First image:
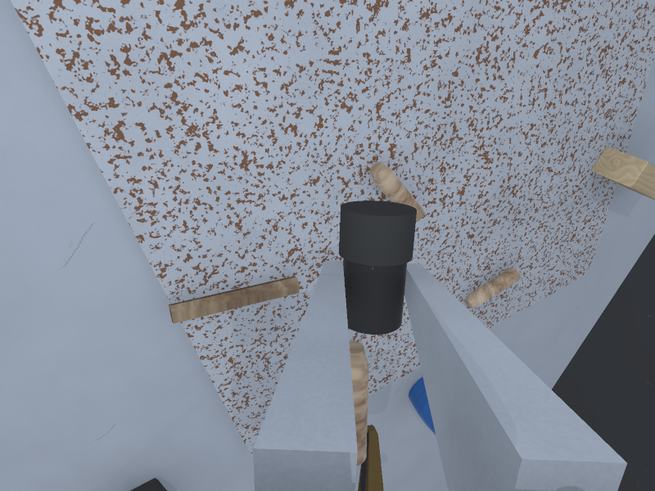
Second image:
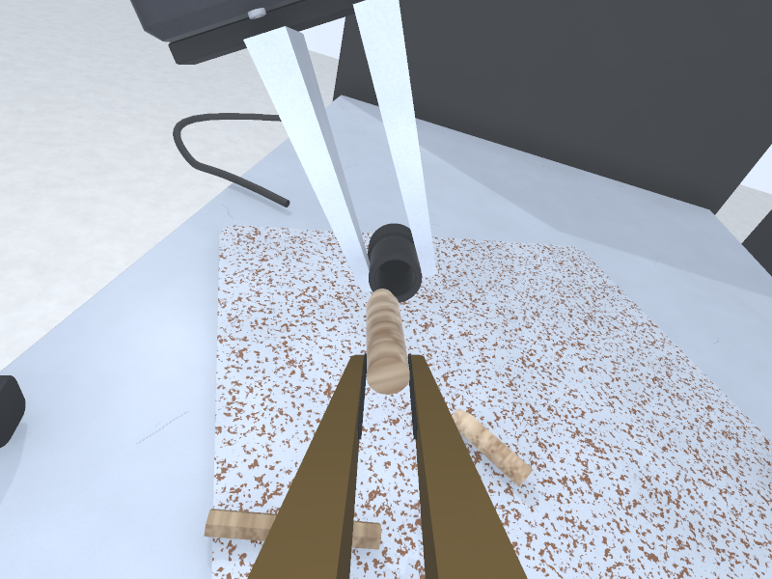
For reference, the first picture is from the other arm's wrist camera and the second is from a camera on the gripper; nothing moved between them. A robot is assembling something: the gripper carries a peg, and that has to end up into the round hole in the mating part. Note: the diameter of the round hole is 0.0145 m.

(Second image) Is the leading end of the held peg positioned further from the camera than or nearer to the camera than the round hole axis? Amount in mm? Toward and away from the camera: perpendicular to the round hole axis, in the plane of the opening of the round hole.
Further, 3.0 mm
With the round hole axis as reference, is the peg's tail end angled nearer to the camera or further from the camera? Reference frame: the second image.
Further
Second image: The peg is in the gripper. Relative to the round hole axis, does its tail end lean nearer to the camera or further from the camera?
Further
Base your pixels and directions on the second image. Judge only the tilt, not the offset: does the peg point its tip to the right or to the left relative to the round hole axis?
Left
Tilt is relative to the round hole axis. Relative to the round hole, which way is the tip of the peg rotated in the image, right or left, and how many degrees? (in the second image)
Left, 3 degrees
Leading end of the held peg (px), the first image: (352, 347)
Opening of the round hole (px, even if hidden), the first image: (370, 320)
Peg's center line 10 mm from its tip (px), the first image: (352, 372)
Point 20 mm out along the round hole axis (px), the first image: (367, 374)
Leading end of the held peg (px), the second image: (382, 298)
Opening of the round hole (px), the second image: (395, 279)
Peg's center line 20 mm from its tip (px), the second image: (384, 326)
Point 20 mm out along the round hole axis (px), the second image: (396, 301)
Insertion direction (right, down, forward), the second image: [0.00, -0.40, 0.91]
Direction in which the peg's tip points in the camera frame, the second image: [-0.05, -0.43, 0.90]
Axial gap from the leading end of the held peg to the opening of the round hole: 10.9 mm
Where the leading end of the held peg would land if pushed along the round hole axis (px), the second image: (382, 286)
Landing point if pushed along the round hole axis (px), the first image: (354, 317)
